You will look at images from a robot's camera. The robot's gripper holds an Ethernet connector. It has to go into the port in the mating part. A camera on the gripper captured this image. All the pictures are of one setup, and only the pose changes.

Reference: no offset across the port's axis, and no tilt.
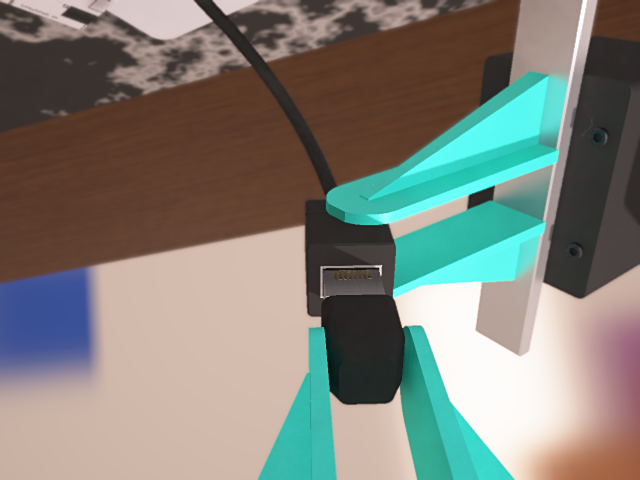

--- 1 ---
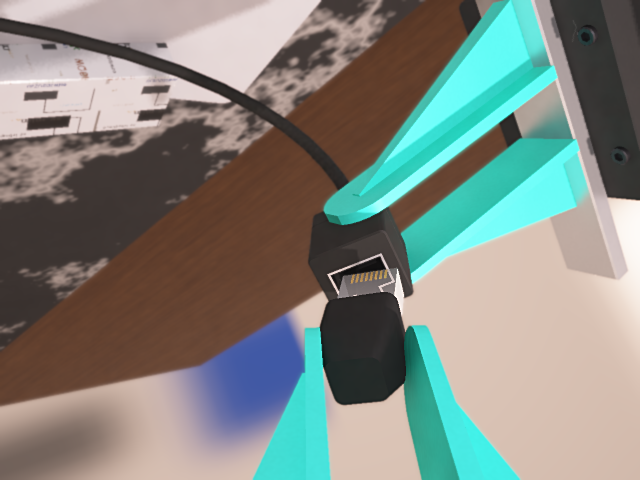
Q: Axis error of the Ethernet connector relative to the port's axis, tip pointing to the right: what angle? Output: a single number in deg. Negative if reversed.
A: 7
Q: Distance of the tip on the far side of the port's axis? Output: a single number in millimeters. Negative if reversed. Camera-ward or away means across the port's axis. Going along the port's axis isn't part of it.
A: -1.7
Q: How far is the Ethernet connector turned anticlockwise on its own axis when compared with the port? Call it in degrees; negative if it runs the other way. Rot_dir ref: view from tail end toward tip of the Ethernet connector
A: -10
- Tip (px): (373,284)

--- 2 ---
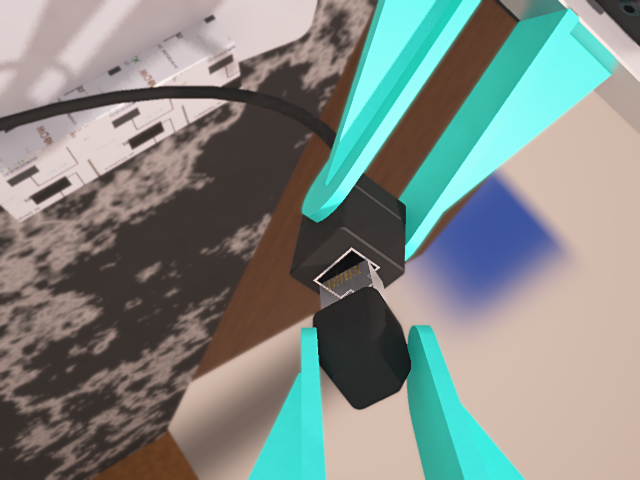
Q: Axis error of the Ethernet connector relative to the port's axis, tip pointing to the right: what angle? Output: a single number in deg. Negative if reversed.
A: -8
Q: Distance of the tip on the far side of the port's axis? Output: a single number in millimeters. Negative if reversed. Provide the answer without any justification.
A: 0.8
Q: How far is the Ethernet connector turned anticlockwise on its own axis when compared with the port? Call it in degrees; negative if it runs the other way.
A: -20
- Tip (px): (350,283)
